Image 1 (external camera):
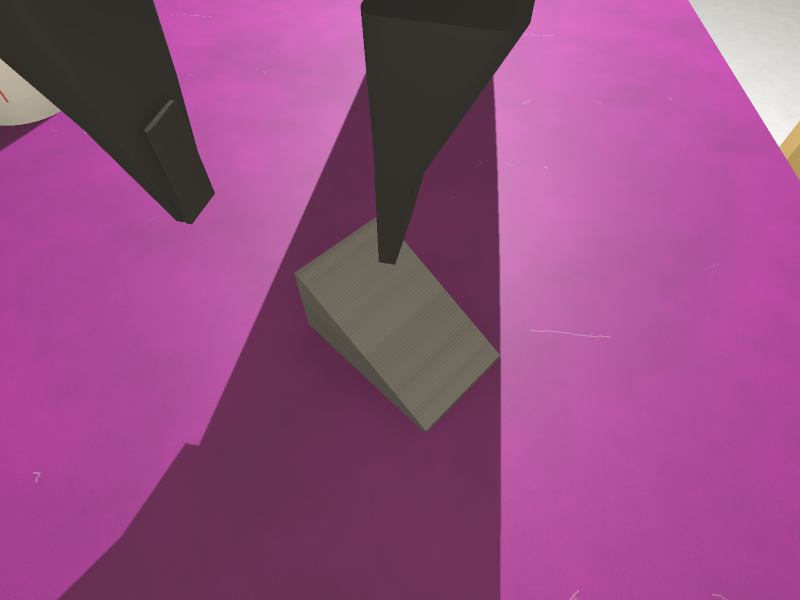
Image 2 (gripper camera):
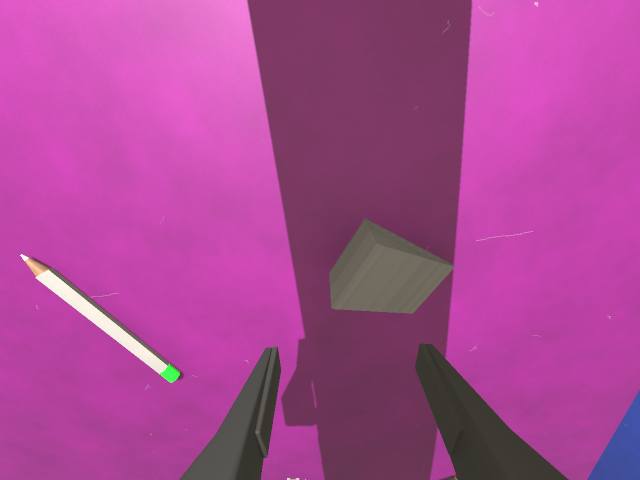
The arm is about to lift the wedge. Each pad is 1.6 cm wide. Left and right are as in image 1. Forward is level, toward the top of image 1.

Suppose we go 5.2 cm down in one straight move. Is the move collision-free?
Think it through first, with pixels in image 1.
Path of the gripper's tip: (292, 226) to (315, 315)
Height above the table: 6.7 cm to 1.5 cm
After 4.5 cm, a finger hits the wedge at (393, 306).
Answer: No
